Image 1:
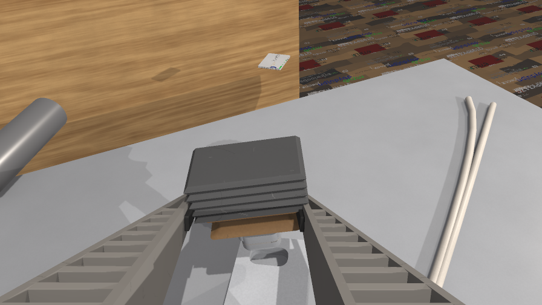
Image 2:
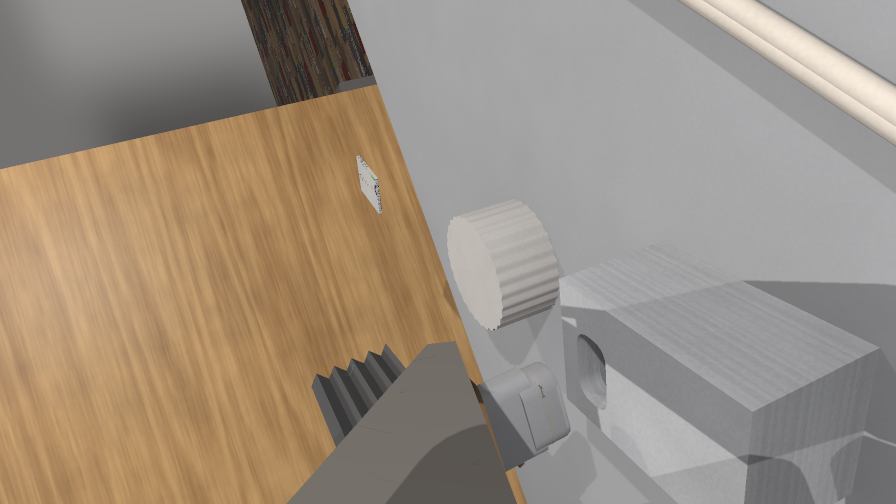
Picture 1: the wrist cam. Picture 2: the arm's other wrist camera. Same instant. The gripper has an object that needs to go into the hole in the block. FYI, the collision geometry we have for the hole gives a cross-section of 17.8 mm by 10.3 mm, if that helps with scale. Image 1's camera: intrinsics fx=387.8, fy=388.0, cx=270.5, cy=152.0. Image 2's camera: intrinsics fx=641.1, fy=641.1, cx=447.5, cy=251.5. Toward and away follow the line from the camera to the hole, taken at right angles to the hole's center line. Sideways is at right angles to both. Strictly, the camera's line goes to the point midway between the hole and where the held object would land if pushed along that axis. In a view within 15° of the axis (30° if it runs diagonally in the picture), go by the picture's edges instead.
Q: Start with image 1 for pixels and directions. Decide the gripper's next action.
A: Tilt the object's rear end 5° right and 2° closer to the camera, pivoting on its tip. Turn it 10° clockwise, as seen from its rear end. Shift the object 0.24 cm right and 0.08 cm closer to the camera. Then guide it straight in.
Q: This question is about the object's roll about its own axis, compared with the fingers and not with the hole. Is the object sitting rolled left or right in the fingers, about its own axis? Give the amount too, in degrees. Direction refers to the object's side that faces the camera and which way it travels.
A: Right, 1°
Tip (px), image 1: [262, 241]
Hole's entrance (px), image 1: [268, 255]
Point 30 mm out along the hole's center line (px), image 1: [264, 210]
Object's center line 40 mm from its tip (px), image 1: [247, 172]
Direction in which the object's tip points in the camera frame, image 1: [0.13, 0.80, 0.59]
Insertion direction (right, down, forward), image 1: [0.05, 0.78, 0.62]
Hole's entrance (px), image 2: [591, 372]
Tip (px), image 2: [554, 397]
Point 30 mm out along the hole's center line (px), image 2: [471, 424]
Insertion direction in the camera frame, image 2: [0.90, -0.30, 0.32]
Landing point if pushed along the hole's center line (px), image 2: [591, 380]
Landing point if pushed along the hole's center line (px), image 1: [263, 254]
